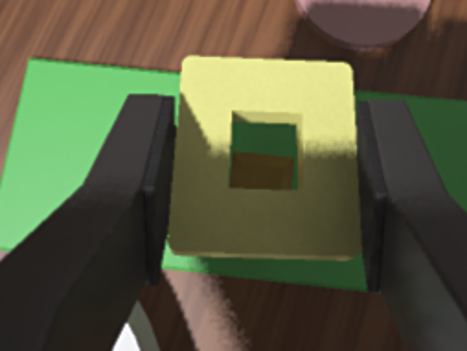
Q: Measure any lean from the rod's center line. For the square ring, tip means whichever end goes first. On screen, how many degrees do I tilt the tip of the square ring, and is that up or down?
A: 9°, up
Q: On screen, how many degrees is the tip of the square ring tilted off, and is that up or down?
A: 9°, down
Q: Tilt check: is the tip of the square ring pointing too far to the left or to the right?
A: left
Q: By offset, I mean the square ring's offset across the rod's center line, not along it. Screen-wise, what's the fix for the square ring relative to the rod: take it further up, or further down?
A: Take it further down on the screen.
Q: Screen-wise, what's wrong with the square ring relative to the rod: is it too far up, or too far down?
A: It's too far up on the screen.
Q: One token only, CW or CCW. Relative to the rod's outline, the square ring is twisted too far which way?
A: CCW
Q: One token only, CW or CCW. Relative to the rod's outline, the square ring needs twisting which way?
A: CW
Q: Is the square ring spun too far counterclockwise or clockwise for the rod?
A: Counterclockwise
